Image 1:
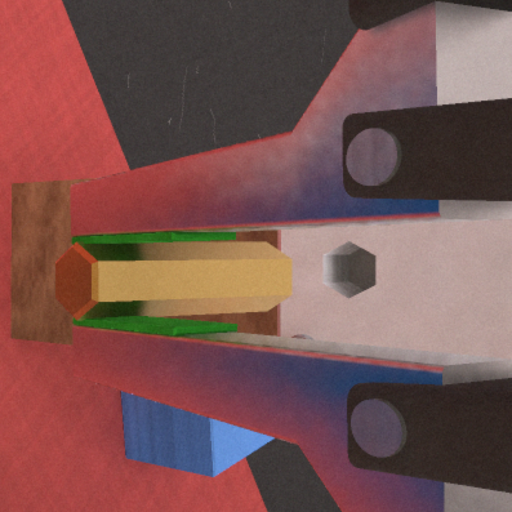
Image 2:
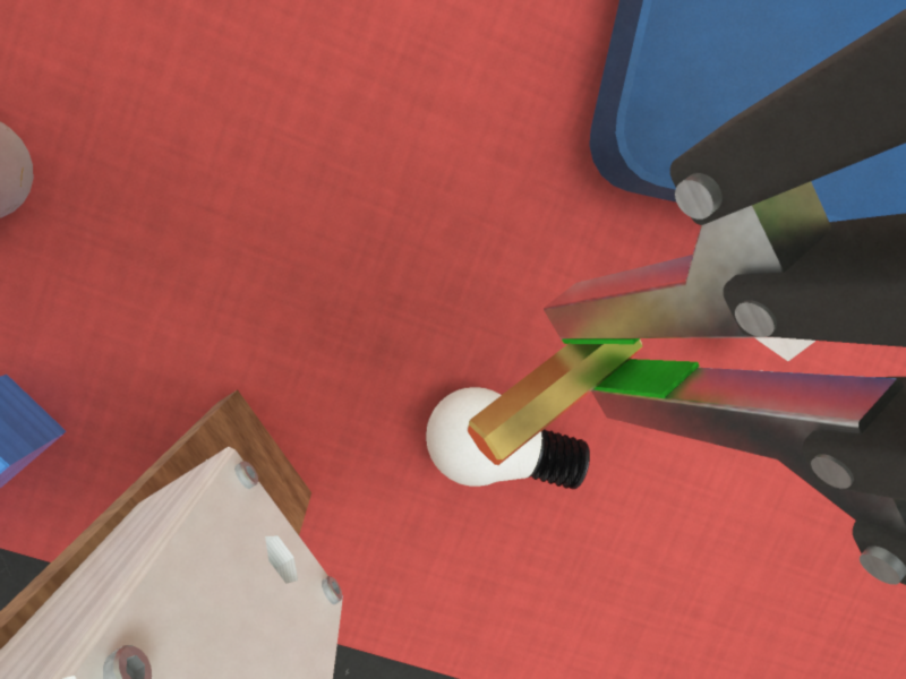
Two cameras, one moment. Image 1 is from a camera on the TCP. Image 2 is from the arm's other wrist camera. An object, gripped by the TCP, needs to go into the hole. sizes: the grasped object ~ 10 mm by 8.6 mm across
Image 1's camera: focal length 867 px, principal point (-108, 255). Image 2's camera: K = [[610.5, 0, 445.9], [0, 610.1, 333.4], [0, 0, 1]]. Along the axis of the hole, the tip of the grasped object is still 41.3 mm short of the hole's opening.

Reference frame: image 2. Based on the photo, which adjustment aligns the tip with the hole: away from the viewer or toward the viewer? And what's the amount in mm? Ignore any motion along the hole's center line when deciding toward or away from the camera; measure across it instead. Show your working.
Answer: Image 2: tip at (481, 445), hole at (281, 558)
Image 1: tip at (269, 276), hole at (348, 269)
Let g be the gap along the axis, d the offset away from image 2's camera, and s the offset downward in image 2
s ≈ 1.7 mm
In image 2 it looks 36.3 mm out along the axis: 0.92 g + 0.39 d = 36.3
In image 1 it looks 10.1 mm out along the axis: 0.35 g + 0.85 d - 0.4 s = 10.1
Solving: g = 41.3 mm, d = -4.3 mm
Answer: 4.3 mm away
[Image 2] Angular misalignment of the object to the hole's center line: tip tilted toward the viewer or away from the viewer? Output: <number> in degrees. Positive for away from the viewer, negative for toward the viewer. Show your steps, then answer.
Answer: If it were straight, the object would be seen about 87° from end-on
It's seen about 102° from end-on
Its tail end leans 102 - 87 = 15° away from the viewer, so its tip points toward the viewer
Answer: -15
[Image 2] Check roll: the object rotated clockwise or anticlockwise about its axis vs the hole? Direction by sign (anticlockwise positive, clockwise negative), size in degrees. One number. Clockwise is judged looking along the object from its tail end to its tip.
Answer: 2
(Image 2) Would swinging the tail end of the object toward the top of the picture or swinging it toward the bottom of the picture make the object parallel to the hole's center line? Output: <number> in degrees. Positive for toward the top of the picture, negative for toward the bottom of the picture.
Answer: -6
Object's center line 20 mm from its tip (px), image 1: (161, 279)
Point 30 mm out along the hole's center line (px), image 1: (272, 273)
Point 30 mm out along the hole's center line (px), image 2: (423, 469)
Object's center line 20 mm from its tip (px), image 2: (567, 377)
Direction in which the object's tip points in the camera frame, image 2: [-0.78, 0.56, -0.28]
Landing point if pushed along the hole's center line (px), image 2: (277, 573)
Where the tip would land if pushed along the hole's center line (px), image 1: (377, 270)
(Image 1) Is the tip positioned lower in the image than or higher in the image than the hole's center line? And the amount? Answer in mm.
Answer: 0.4 mm lower
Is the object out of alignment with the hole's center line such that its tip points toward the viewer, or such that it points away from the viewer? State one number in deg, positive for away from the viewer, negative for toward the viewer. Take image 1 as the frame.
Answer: -16
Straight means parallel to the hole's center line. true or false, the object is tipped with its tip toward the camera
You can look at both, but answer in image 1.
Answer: true
